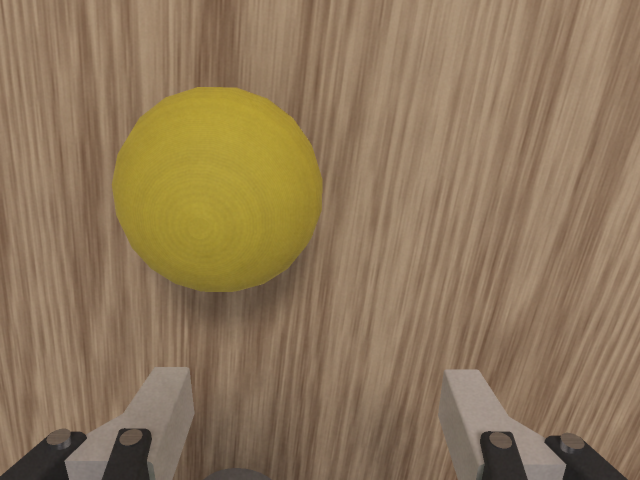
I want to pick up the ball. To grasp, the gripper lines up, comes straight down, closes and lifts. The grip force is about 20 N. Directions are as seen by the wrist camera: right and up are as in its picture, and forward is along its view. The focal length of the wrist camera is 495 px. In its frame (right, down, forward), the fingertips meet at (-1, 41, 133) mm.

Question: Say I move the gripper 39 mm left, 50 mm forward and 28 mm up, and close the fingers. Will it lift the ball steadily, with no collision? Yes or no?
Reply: No

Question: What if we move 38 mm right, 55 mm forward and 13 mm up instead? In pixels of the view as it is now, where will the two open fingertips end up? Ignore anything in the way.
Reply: (329, 312) and (505, 314)

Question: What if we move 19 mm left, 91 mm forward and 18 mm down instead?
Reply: (201, 370) and (349, 371)

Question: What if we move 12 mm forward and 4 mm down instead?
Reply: (202, 393) and (430, 395)

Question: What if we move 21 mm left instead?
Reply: (114, 391) and (363, 393)

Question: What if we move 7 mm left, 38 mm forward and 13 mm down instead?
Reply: (200, 394) and (393, 396)

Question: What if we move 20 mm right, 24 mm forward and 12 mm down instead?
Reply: (275, 407) and (486, 409)

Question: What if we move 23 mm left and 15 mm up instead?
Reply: (105, 335) and (353, 338)

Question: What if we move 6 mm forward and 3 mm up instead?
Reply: (198, 372) and (435, 375)
